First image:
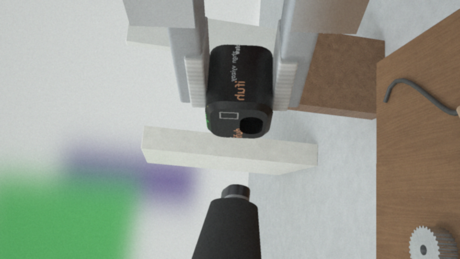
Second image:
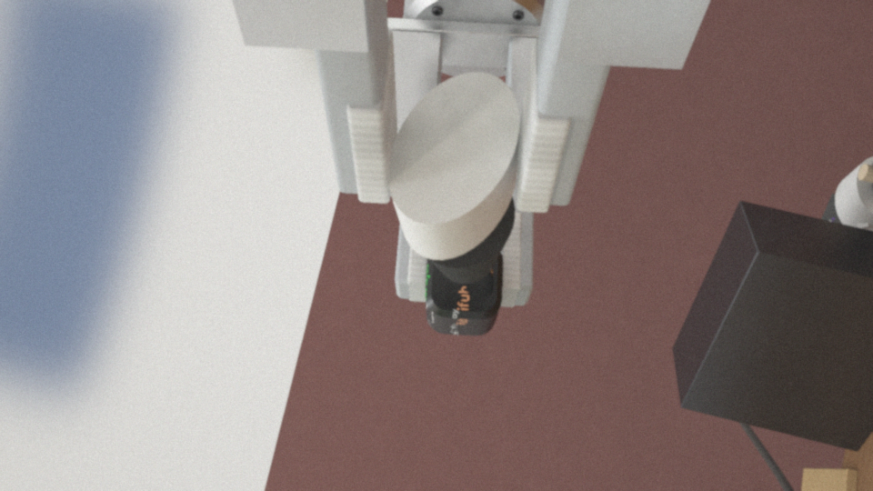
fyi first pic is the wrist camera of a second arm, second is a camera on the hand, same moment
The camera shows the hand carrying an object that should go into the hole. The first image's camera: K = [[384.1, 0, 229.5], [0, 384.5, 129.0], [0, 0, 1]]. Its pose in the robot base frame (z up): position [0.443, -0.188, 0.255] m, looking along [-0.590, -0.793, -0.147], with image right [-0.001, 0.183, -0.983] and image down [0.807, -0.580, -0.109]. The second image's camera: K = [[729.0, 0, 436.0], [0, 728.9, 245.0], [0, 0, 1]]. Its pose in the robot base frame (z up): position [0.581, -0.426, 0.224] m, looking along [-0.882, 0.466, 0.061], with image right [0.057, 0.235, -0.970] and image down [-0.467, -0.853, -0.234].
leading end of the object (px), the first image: (235, 190)
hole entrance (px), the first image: (251, 126)
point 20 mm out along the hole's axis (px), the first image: (249, 171)
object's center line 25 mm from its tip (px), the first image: (227, 255)
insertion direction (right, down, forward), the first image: [0.05, -0.89, 0.46]
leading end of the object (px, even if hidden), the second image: (468, 261)
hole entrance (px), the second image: (479, 279)
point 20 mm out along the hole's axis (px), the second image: (483, 262)
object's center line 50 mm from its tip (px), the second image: (460, 195)
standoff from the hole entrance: 27 mm
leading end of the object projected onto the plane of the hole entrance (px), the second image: (464, 284)
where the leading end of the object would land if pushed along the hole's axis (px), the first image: (238, 128)
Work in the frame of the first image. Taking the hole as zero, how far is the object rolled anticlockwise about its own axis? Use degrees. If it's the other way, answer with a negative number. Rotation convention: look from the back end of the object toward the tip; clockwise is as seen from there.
-23
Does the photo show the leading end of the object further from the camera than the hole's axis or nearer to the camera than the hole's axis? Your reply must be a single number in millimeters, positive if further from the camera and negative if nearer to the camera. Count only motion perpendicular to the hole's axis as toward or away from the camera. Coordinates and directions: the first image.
+2
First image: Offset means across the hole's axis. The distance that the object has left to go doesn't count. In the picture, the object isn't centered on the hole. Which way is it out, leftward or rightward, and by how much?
Leftward, 5 mm
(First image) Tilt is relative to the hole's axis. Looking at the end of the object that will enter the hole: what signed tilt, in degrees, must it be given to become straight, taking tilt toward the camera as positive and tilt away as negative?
2°
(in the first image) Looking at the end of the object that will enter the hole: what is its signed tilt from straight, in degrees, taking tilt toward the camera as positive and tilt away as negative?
-2°
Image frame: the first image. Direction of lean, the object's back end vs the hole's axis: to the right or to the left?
left
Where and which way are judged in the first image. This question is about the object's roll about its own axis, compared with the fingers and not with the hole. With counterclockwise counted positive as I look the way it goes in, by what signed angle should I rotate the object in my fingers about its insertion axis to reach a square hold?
23°
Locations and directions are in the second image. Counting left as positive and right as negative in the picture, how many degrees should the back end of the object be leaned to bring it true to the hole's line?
-5°
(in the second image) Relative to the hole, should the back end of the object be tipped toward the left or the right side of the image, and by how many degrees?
Toward the right side, 5 degrees
